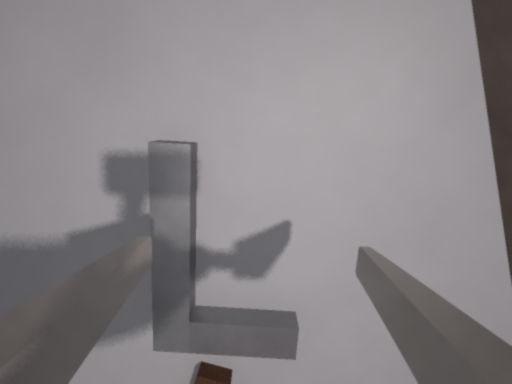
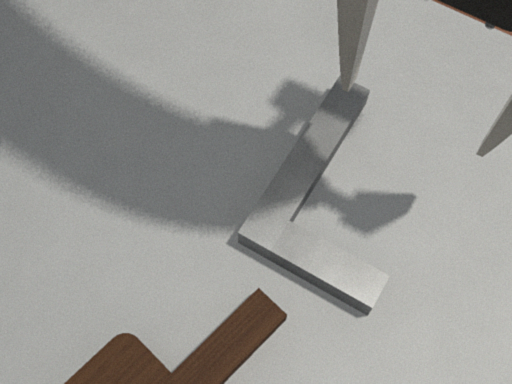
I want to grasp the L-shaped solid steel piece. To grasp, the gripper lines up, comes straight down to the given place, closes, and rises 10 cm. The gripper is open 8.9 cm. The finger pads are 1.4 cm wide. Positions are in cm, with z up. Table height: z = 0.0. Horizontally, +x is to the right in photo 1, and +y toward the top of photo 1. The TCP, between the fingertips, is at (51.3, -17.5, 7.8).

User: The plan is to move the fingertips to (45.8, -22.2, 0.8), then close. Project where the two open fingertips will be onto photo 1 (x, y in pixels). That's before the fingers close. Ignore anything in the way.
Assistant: (115, 270) and (241, 276)

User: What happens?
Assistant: It's held firmly, and lifts cleanly.
